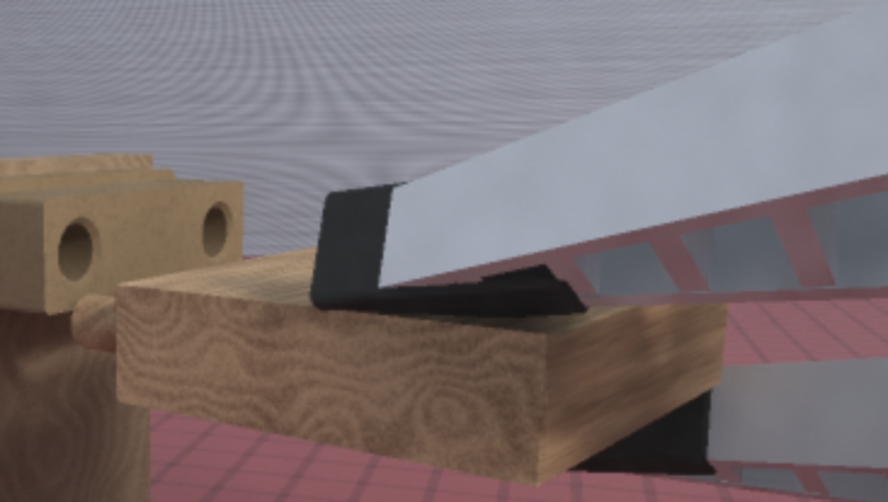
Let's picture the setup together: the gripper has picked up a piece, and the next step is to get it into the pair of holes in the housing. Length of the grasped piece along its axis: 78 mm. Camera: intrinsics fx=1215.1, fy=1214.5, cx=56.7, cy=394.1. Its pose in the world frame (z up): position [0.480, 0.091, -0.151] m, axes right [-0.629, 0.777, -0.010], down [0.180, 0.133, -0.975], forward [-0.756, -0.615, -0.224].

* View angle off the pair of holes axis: 56°
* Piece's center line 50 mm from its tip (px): [442, 337]
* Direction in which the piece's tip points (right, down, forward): [-0.72, -0.15, 0.68]
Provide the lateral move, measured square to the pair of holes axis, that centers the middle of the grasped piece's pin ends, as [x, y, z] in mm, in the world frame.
[0.1, 0.0, 10.3]
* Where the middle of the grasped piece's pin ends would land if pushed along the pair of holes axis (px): [154, 301]
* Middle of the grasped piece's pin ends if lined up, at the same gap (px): [169, 242]
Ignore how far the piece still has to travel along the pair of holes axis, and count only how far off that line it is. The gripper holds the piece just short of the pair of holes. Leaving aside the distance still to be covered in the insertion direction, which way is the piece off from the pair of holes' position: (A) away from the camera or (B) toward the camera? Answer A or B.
A
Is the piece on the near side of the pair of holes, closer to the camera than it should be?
No
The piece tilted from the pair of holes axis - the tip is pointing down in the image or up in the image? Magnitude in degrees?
Up, 1°
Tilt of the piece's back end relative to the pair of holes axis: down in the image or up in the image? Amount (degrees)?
Down, 1°
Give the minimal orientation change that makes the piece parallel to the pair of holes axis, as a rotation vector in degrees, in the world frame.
[0, 0, 5]
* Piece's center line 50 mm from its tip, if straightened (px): [456, 333]
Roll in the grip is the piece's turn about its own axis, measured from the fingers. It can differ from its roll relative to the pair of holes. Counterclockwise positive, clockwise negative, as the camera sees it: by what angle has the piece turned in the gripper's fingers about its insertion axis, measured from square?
30°
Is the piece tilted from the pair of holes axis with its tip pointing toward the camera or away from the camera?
Away
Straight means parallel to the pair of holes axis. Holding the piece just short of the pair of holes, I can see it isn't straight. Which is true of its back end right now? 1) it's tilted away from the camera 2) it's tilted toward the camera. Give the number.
2
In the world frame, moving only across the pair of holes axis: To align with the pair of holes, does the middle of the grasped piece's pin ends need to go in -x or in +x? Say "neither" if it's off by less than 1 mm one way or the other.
neither
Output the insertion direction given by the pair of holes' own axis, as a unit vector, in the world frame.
[0.00, -1.00, 0.00]
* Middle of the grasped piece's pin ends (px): [169, 303]
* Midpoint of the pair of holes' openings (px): [154, 241]
